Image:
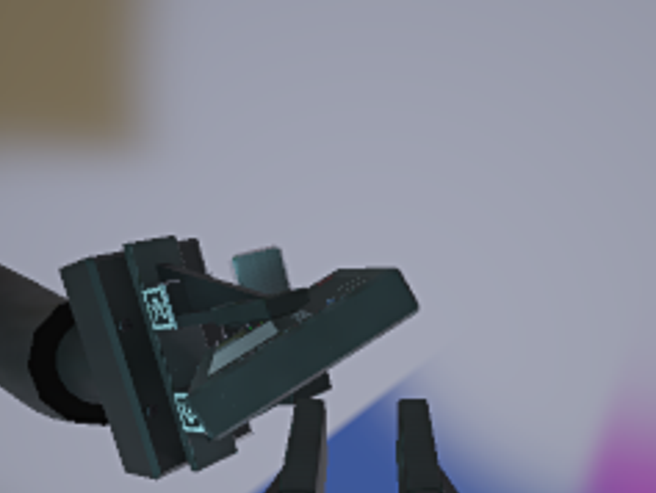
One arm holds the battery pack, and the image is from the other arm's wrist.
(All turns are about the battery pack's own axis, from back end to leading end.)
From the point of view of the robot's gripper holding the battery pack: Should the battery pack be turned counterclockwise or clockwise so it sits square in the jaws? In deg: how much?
counterclockwise, 18°
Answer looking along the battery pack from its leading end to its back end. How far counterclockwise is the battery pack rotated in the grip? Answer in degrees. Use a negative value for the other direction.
18
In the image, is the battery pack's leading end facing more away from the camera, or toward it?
toward
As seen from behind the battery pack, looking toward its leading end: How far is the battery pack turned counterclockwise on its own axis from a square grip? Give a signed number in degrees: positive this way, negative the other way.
-18
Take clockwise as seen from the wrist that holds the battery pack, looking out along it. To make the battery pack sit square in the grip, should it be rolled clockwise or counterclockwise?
counterclockwise
